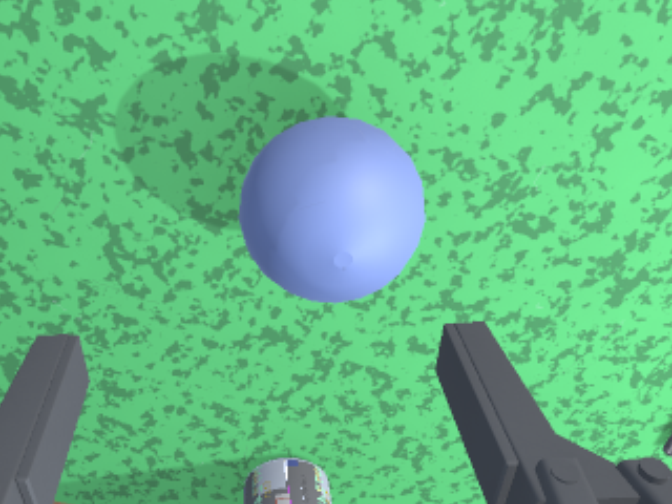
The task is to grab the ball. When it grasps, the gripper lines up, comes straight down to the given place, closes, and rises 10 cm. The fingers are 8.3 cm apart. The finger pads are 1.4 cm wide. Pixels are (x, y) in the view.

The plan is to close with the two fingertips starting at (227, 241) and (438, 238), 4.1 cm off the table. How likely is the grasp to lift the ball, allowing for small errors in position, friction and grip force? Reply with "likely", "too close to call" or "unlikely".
likely
